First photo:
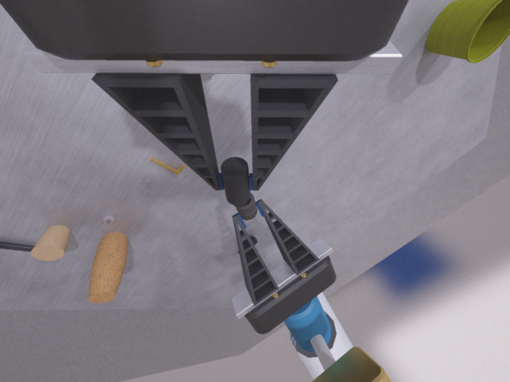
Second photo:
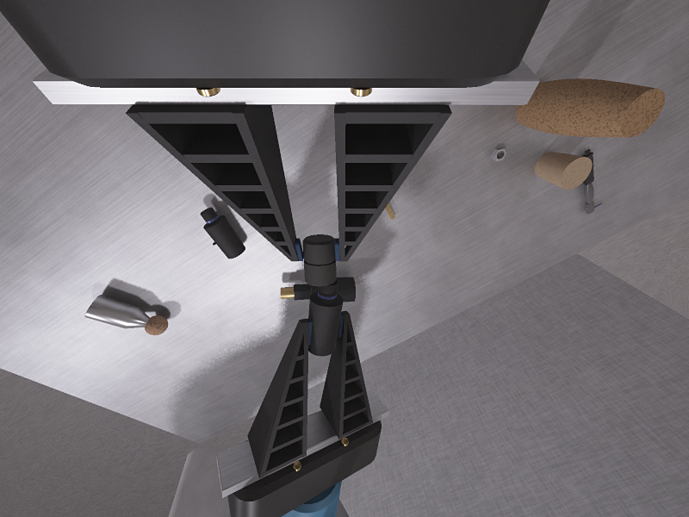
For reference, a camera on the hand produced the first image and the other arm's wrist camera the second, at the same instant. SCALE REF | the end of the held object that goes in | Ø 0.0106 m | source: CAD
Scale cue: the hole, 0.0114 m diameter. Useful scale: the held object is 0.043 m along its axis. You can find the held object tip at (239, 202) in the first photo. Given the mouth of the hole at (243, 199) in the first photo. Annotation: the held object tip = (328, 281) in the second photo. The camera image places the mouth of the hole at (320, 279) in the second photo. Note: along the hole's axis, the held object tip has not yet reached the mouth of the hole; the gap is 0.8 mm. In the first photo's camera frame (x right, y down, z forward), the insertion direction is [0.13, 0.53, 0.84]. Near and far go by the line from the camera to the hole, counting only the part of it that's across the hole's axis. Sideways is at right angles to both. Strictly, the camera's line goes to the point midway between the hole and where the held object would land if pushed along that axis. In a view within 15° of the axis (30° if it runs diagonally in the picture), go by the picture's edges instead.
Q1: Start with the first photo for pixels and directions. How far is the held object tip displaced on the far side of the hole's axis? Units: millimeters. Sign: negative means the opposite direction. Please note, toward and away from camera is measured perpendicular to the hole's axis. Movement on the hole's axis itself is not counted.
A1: -1

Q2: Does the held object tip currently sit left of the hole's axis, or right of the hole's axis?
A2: left

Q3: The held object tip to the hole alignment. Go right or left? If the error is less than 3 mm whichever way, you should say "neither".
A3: right

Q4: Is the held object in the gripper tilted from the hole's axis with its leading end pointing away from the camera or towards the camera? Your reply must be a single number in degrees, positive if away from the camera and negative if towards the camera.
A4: 0

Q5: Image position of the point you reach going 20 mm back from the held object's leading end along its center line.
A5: (237, 188)

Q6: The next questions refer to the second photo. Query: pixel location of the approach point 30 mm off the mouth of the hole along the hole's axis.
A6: (322, 325)

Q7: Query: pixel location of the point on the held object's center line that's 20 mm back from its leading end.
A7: (324, 313)

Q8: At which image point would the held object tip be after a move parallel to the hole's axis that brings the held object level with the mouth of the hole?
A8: (328, 280)

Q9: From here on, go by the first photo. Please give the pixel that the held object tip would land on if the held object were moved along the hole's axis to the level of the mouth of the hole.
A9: (239, 202)
